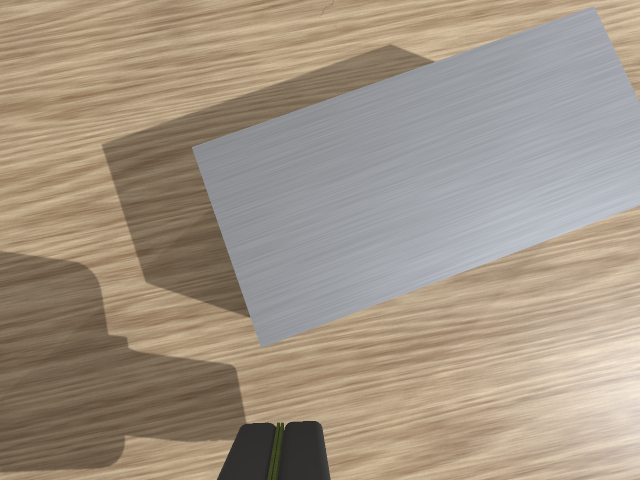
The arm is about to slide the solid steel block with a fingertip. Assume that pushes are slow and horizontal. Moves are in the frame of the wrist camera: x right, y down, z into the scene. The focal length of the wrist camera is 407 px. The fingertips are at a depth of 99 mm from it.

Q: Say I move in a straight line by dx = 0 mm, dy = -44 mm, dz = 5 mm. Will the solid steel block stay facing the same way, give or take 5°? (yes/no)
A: no

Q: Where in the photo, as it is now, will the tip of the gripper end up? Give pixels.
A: (283, 279)

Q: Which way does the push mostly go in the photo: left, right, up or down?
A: up

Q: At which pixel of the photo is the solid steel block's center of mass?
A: (413, 190)

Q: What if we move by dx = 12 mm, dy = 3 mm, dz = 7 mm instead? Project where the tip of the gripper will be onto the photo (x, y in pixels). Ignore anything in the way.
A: (330, 460)

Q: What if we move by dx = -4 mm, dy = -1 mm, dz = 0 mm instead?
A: (265, 460)

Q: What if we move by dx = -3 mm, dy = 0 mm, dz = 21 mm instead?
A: (278, 425)
